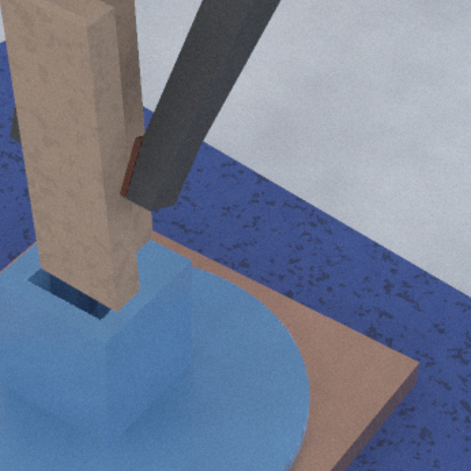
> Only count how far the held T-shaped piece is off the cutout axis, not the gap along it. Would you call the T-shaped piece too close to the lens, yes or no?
Yes

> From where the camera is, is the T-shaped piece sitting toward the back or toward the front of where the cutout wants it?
front

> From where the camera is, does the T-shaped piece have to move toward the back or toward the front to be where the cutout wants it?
back

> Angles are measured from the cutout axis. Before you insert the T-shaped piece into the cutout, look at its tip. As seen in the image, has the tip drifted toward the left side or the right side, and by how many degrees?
The right side, 3 degrees

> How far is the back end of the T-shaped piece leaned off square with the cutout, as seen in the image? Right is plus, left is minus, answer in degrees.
-3°

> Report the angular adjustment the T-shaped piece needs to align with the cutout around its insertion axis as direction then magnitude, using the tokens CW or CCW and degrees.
CCW 2

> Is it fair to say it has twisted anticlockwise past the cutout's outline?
No

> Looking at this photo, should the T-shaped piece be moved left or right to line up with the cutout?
It should be moved left.

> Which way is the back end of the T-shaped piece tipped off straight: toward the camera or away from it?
The back end is tipped toward the camera.

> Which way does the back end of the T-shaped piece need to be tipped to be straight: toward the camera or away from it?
The back end needs to be tipped away from the camera.

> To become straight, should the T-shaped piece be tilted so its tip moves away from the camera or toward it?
It should be tilted so its tip moves toward the camera.
